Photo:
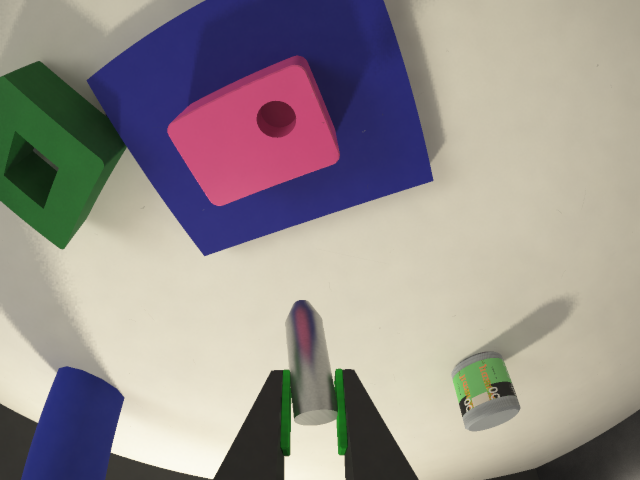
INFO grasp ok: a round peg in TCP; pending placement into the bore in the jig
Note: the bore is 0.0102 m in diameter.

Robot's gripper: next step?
Swing the round peg's rear end 6 degrees left, pivoting on its leading end. Shift the round peg 10.9 mm left and 42.8 mm closer to the camera. Then push it straight in.
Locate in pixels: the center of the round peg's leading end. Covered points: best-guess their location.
(301, 305)
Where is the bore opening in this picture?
(276, 119)
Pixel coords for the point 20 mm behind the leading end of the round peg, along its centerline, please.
(309, 369)
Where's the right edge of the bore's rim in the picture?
(296, 121)
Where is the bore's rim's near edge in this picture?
(277, 100)
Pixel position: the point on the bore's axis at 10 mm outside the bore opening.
(272, 133)
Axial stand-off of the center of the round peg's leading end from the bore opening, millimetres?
23.6 mm
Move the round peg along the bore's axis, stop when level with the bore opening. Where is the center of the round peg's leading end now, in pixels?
(302, 249)
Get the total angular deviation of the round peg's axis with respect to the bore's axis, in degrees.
6
